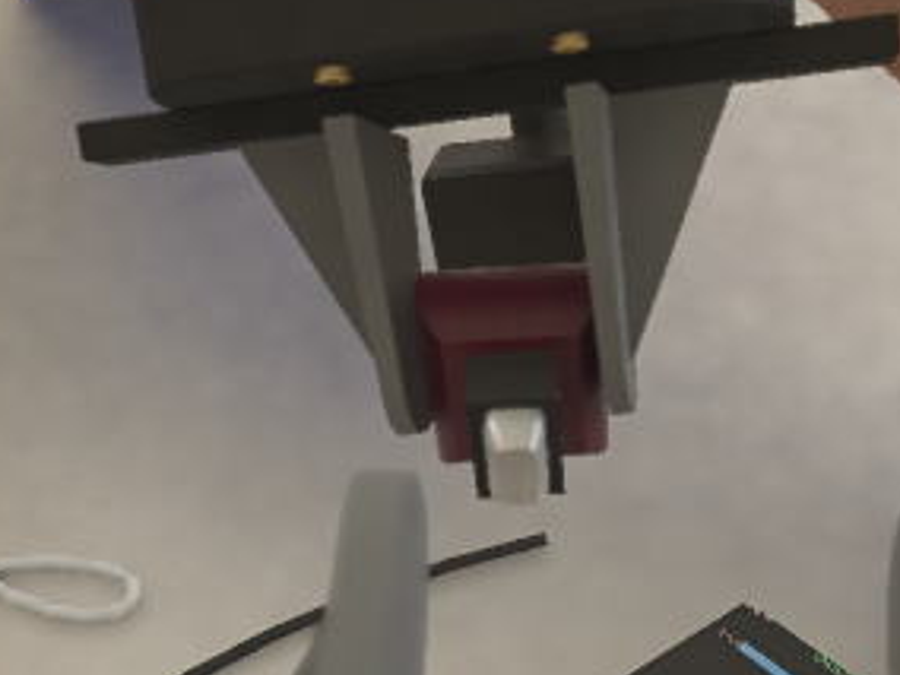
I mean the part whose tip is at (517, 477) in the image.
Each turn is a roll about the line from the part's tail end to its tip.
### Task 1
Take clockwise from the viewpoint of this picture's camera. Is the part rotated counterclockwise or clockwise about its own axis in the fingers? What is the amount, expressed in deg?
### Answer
clockwise, 7 degrees

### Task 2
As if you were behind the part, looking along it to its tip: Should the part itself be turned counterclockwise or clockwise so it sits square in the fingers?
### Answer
clockwise

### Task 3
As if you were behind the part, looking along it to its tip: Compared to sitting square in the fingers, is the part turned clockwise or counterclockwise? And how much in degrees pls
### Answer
counterclockwise, 7 degrees

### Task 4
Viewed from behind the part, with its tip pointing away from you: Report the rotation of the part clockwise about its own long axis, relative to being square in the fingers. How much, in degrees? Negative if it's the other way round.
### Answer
-7
